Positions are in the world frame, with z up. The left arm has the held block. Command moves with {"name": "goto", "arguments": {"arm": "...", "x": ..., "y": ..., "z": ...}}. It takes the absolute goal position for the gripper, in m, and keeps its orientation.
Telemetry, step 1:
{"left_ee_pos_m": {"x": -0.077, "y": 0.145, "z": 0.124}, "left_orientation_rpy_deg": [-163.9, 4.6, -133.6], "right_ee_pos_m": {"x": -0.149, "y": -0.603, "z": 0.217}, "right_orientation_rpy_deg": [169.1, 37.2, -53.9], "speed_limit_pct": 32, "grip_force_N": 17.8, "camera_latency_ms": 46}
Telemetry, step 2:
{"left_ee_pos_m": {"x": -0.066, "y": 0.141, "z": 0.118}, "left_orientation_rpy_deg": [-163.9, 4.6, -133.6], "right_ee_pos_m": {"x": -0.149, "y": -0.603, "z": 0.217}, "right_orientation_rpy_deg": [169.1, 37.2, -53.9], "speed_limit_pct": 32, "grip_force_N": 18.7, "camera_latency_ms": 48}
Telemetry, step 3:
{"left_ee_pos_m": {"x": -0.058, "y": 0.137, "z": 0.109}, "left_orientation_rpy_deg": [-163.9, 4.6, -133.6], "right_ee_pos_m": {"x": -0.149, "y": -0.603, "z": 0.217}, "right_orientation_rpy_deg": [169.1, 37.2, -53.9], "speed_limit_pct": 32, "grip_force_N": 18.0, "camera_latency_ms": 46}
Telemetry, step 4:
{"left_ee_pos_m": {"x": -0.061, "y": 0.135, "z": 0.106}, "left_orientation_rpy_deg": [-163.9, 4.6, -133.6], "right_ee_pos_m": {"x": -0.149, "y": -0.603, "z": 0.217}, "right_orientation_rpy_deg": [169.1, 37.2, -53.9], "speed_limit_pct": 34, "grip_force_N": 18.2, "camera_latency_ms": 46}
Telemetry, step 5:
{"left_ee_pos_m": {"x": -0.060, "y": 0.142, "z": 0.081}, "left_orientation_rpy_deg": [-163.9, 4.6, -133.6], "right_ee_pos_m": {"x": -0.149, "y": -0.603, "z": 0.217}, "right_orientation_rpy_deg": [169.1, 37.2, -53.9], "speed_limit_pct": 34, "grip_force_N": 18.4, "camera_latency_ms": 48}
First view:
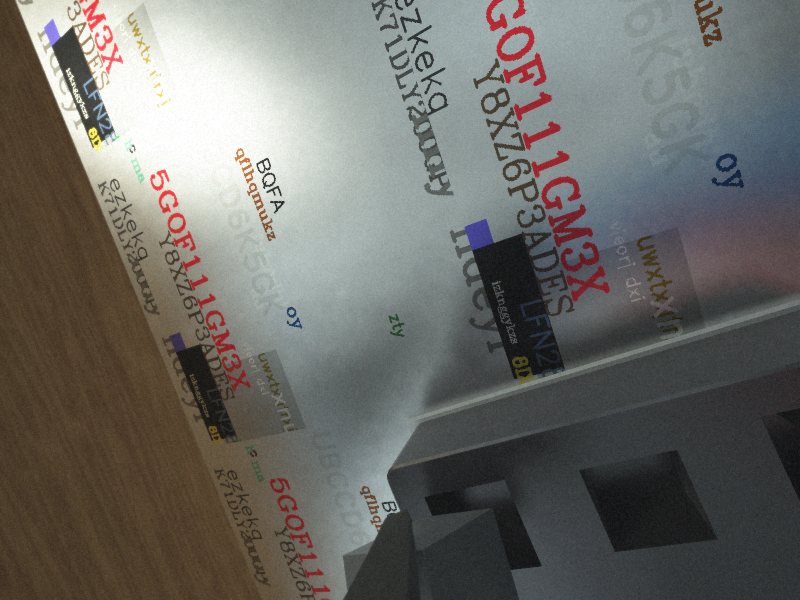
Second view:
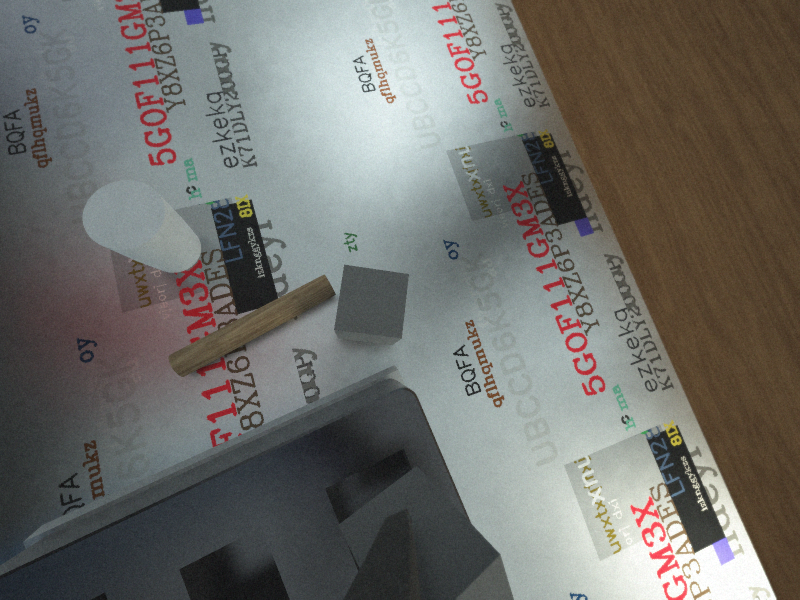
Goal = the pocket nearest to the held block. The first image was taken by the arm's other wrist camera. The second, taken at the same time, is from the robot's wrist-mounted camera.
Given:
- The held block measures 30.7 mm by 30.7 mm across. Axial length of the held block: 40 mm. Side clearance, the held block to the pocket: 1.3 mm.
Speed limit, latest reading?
34%

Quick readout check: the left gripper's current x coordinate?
-0.060 m
